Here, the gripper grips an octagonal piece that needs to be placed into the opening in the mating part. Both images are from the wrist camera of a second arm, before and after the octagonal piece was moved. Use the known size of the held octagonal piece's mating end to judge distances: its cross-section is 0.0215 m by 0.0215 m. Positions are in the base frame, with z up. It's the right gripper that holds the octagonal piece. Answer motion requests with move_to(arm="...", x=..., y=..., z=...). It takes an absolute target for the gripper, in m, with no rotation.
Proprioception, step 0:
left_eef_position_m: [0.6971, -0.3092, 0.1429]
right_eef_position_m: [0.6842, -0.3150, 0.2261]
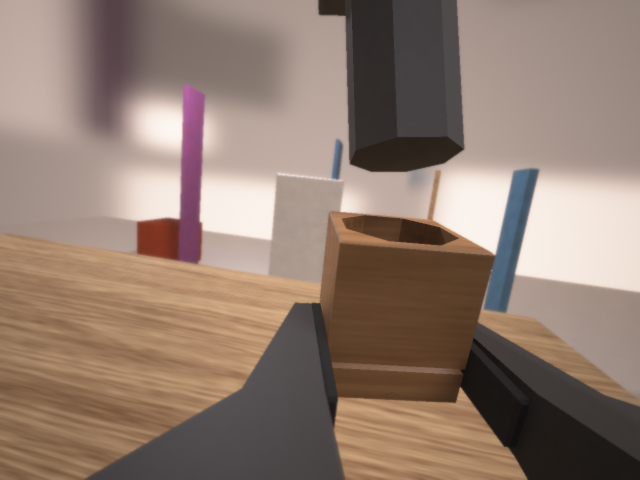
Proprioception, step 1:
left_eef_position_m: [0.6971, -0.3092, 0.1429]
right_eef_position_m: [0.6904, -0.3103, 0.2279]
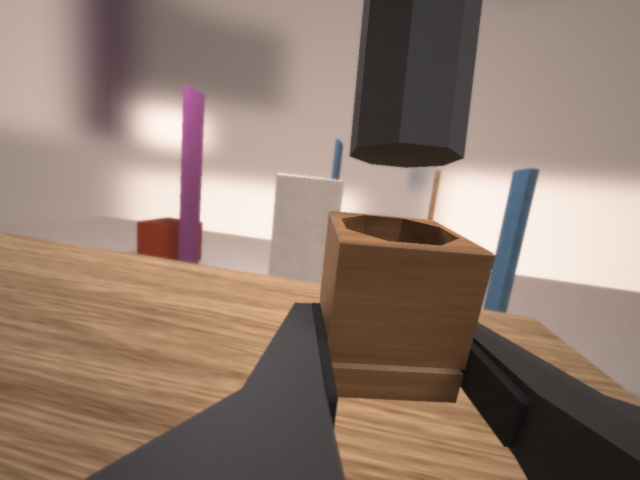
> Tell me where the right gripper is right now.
[0.6904, -0.3103, 0.2279]

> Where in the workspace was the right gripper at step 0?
[0.6842, -0.3150, 0.2261]

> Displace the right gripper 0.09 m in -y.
move_to(arm="right", x=0.6904, y=-0.4003, z=0.2279)
